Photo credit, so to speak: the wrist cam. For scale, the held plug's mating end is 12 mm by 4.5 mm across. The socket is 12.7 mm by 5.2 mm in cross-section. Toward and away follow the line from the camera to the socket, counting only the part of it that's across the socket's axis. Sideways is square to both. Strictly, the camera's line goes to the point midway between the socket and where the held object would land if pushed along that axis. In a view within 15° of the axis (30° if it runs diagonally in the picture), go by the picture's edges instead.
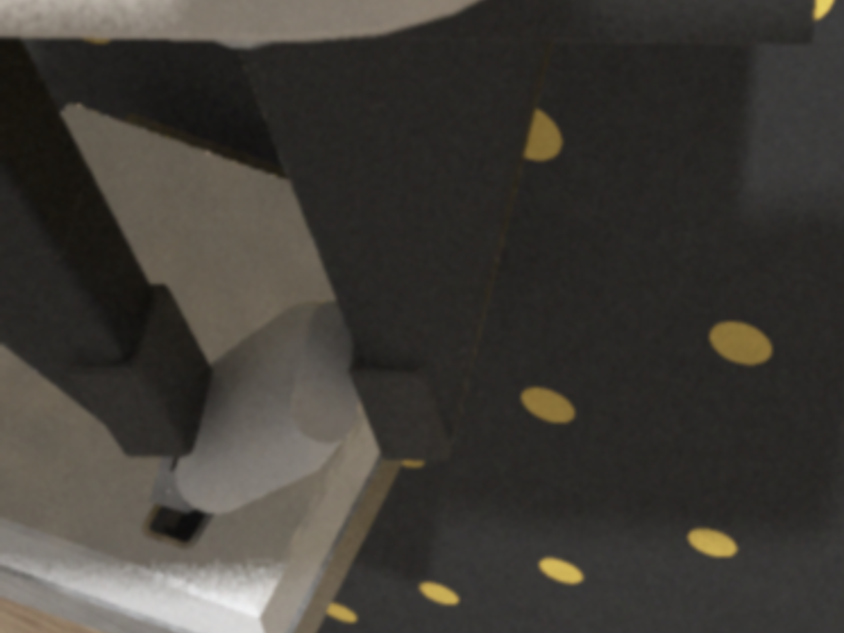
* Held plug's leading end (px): (181, 458)
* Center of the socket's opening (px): (194, 492)
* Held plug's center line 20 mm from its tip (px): (254, 416)
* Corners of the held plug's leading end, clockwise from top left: (175, 404), (213, 417), (188, 513), (148, 501)
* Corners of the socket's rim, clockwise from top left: (199, 443), (240, 457), (188, 544), (146, 529)
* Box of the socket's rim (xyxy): [146, 443, 240, 544]
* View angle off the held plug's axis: 23.9°
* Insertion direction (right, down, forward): [-0.19, 0.49, 0.85]
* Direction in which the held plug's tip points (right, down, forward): [-0.68, 0.22, 0.70]
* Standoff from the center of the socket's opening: 8.8 mm
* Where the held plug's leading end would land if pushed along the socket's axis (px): (194, 494)
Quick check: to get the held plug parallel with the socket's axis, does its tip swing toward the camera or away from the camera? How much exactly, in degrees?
Toward, 24.4°
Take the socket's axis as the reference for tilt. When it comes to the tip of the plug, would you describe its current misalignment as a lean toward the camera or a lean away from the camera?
Away
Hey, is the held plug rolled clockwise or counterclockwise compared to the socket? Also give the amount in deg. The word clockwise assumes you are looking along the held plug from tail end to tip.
Counterclockwise, 15.2°
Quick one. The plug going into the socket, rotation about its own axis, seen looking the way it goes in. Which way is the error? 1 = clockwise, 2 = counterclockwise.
2
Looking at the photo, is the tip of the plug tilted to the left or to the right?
To the left.
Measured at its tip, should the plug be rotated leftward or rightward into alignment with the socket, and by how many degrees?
Rightward, 23.1°
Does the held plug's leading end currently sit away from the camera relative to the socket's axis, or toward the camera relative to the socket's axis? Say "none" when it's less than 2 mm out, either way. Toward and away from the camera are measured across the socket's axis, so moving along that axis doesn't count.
none
